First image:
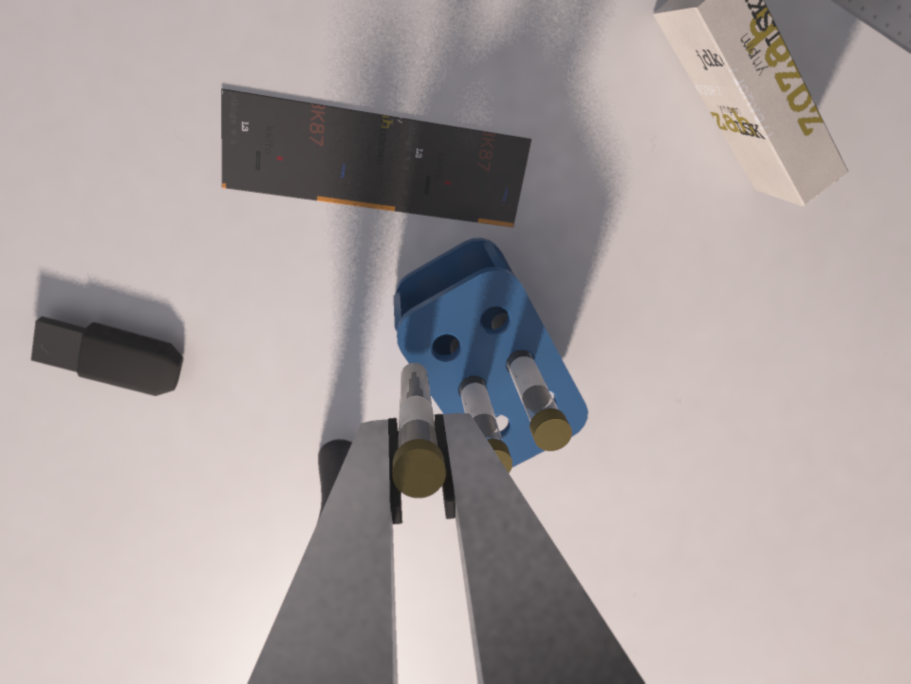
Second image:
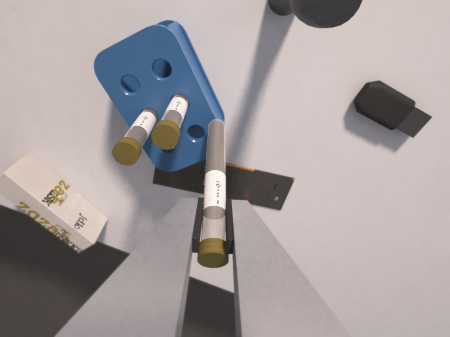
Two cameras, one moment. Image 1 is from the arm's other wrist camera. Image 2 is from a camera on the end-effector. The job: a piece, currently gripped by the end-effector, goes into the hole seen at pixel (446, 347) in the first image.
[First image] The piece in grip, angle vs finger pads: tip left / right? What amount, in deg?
Right, 1°

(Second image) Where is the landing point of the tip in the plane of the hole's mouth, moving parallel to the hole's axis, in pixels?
(216, 122)

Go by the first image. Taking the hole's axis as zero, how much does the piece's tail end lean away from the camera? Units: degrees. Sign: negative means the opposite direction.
-14

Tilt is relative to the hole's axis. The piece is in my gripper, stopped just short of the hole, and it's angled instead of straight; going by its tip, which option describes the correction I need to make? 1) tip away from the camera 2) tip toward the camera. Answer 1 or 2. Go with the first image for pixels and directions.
2

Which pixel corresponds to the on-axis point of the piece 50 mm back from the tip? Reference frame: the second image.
(214, 192)

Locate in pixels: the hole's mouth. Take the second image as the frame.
(195, 133)

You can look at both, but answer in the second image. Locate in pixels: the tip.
(216, 125)

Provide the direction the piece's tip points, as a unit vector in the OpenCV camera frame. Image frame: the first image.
[-0.07, -0.20, 0.98]

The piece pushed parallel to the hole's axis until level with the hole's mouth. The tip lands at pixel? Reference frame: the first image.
(413, 369)

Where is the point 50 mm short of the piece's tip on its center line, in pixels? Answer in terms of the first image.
(416, 422)

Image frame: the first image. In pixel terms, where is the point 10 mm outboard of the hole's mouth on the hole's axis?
(449, 360)

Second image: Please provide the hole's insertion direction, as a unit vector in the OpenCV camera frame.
[0.01, -0.51, 0.86]

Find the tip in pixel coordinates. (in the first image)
(414, 375)

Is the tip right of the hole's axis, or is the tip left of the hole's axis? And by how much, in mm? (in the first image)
Left, 13 mm

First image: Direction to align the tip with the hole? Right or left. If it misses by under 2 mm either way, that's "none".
Right

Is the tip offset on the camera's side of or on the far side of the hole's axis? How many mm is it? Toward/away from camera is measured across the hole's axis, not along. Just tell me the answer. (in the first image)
Far side, 6 mm

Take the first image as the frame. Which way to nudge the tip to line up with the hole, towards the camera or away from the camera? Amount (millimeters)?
Towards, 6 mm

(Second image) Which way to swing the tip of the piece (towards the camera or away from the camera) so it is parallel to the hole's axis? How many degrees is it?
Away, 14°

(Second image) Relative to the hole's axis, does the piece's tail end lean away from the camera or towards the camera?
Away

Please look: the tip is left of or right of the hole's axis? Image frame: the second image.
Right

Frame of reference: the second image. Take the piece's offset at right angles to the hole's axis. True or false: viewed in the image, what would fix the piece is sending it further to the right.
False
